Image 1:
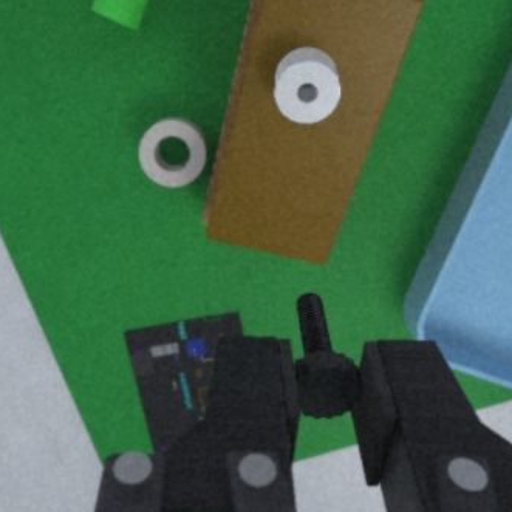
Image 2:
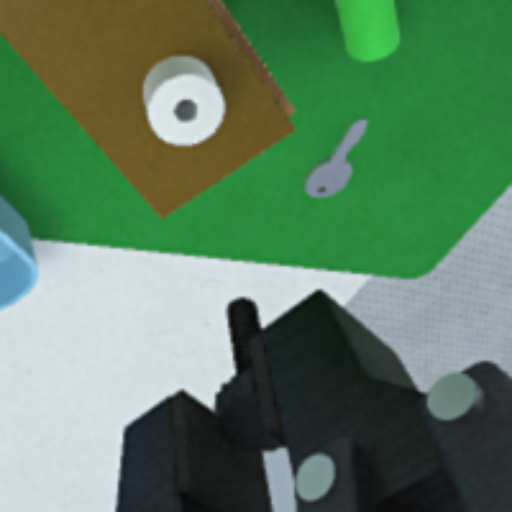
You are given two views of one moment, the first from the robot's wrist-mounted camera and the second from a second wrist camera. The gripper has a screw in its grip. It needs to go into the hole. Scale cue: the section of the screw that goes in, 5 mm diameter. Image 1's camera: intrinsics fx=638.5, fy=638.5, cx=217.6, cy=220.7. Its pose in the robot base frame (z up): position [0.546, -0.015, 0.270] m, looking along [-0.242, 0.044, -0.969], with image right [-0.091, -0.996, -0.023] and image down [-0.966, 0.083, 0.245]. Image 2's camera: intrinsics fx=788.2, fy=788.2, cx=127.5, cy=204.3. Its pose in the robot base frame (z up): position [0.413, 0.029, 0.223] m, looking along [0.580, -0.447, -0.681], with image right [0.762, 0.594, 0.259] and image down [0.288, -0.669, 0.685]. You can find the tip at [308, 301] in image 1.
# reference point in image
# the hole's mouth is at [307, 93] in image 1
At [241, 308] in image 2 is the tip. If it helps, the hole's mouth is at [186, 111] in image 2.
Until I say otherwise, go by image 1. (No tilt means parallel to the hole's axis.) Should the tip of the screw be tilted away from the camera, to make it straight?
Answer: Yes
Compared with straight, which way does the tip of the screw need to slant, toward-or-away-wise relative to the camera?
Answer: Away from the camera
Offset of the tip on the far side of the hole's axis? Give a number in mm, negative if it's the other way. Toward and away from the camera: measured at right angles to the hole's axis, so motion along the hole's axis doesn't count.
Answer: 7
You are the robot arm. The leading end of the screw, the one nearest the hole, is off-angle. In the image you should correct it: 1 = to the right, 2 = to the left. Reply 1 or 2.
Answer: 1
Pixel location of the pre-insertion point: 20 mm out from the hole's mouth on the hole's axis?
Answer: [309, 119]
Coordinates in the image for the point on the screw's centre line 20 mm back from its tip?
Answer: [323, 382]
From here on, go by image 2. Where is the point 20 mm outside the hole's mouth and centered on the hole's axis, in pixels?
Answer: [198, 145]
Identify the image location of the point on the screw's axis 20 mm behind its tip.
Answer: [259, 408]
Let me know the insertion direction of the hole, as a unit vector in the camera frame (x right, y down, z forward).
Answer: [-0.08, -0.50, 0.86]
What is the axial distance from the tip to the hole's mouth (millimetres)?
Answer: 90 mm
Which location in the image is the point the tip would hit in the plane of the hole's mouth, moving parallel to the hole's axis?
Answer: [169, 88]
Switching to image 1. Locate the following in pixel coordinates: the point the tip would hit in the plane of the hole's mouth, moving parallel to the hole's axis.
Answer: [300, 116]
